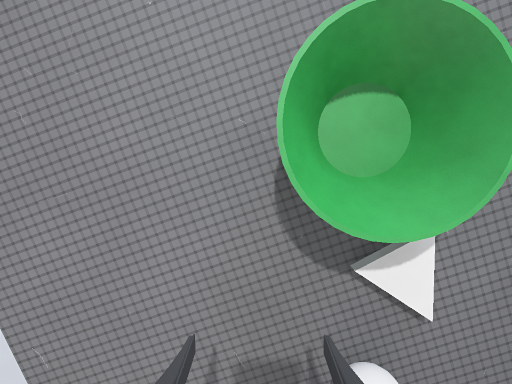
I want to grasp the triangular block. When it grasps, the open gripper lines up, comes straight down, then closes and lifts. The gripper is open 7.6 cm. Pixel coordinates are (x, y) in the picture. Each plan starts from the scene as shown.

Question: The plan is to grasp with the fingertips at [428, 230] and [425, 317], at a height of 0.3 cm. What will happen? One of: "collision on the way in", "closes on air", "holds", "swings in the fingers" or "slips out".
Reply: collision on the way in

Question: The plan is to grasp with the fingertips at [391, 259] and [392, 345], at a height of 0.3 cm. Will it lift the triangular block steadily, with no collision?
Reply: No.
